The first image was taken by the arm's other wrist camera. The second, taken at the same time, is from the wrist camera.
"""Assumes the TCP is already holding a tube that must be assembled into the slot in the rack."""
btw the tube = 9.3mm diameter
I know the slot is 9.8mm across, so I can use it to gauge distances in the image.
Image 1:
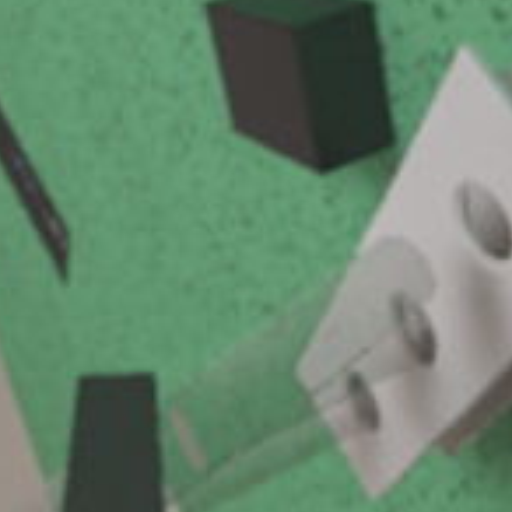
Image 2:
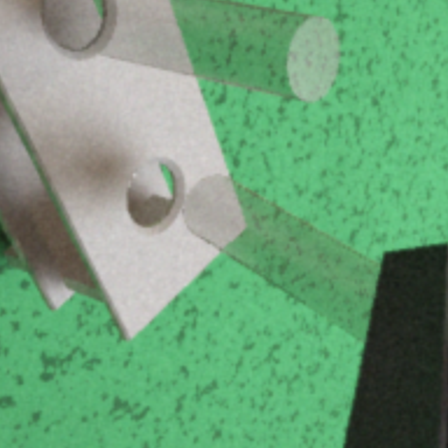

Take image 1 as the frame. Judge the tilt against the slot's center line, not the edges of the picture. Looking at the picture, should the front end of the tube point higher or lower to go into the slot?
lower
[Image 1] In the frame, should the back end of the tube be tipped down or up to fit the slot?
up
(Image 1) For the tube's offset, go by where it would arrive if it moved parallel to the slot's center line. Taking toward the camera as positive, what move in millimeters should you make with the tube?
1.7 mm
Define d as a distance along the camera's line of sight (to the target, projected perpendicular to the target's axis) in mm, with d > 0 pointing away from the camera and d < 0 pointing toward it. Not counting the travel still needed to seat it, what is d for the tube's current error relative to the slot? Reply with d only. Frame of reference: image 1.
1.7
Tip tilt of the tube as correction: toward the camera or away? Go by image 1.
As correction, the tip should be tilted 6° toward the camera.
